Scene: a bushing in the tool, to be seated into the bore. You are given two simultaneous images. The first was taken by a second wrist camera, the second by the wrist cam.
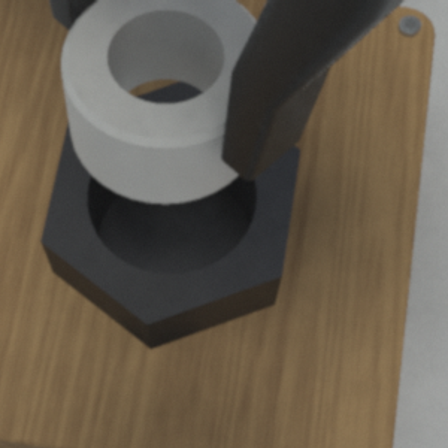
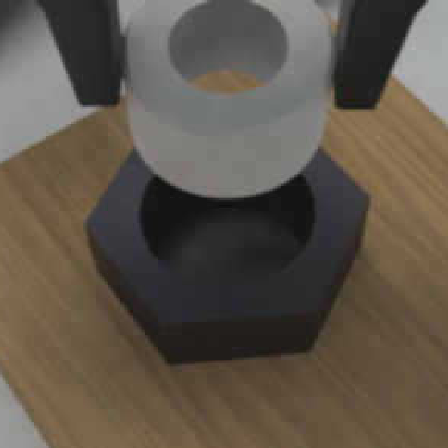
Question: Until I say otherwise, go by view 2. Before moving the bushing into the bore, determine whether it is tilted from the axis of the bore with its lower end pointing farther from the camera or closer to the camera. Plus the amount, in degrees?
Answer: 5.1 degrees farther

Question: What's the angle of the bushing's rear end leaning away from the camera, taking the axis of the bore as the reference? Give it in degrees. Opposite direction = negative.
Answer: -5.1
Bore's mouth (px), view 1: [171, 195]
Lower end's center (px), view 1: [165, 121]
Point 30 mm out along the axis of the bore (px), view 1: [166, 98]
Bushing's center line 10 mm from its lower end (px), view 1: [165, 77]
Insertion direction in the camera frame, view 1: [0.06, 0.28, 0.96]
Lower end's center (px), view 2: [226, 114]
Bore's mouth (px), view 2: [226, 210]
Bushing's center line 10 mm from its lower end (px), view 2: [227, 68]
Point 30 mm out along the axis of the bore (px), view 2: [222, 81]
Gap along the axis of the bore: 23.3 mm
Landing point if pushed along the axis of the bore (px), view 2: [229, 210]
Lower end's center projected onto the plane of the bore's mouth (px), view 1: [169, 193]

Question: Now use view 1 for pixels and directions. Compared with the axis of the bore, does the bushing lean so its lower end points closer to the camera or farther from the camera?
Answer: Closer

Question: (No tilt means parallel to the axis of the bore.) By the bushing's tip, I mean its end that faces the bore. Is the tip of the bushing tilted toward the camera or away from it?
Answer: toward
